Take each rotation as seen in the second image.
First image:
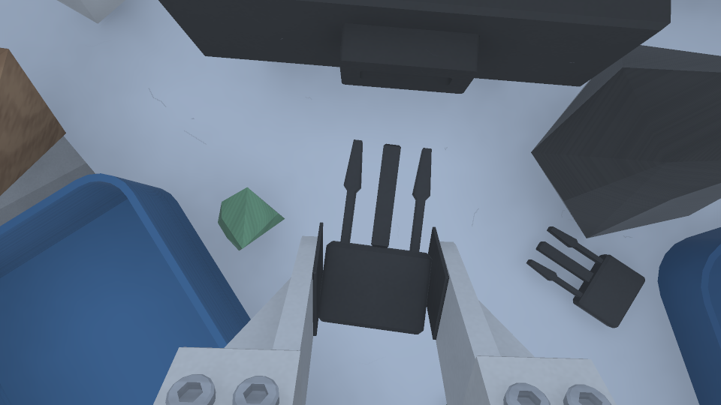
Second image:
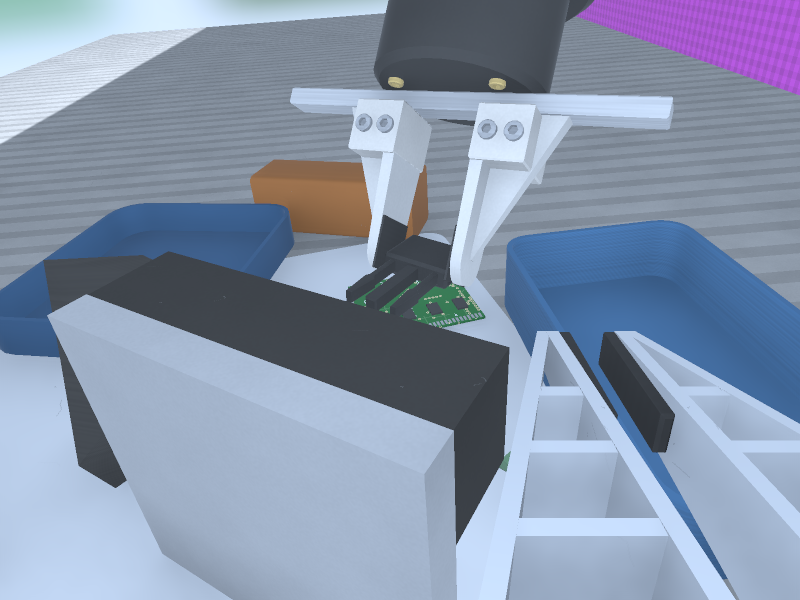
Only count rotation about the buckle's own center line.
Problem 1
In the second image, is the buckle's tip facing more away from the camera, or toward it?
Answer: Toward

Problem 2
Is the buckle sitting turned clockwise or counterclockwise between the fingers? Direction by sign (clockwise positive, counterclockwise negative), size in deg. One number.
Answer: 5
